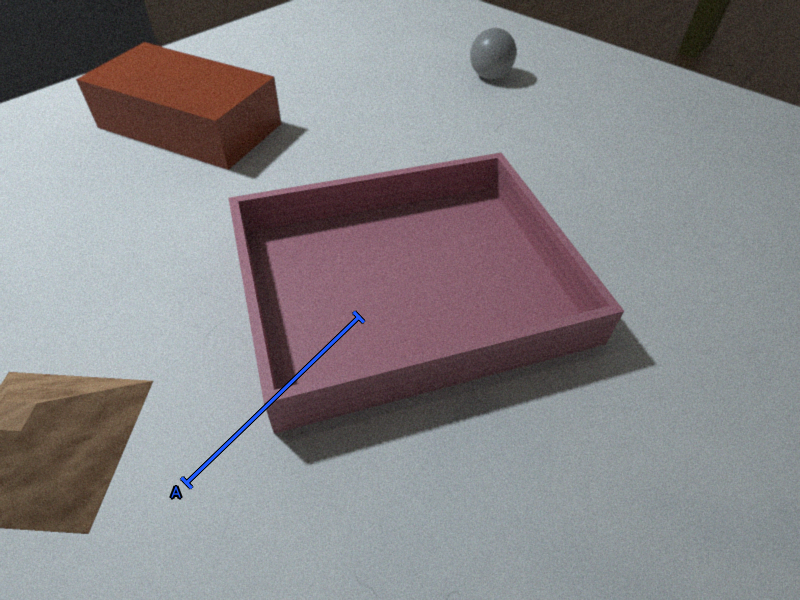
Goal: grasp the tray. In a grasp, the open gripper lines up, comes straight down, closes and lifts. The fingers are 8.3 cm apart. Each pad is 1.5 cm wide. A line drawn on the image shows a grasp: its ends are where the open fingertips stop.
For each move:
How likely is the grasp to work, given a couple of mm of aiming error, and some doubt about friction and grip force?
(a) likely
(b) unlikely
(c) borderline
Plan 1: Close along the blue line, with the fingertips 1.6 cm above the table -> a
